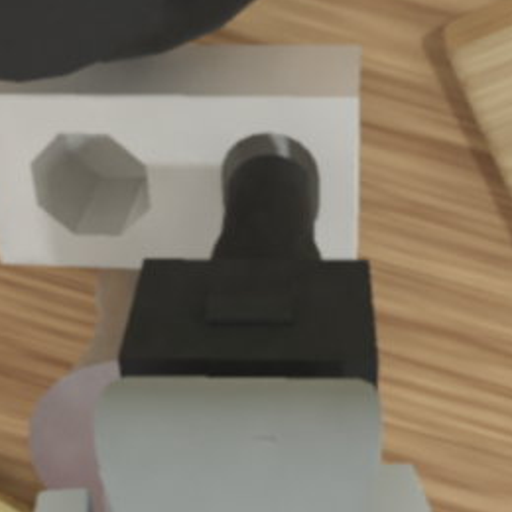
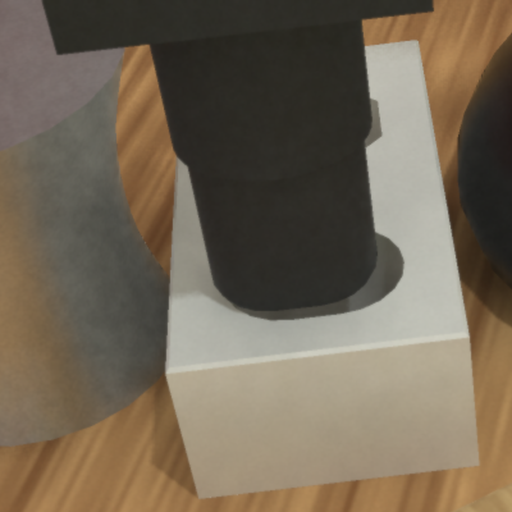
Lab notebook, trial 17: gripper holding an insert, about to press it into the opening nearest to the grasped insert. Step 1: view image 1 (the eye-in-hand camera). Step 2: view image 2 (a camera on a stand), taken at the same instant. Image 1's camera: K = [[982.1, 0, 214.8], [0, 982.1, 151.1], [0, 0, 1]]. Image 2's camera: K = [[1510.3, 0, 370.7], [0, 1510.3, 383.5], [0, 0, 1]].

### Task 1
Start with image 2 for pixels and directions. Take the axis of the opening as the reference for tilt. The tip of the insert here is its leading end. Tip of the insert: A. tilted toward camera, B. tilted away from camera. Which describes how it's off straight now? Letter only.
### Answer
B

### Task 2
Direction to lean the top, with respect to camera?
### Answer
Away from the camera.

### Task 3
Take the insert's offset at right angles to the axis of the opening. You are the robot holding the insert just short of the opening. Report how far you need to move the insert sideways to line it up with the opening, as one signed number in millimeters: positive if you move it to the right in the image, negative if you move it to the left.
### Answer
+2.7 mm
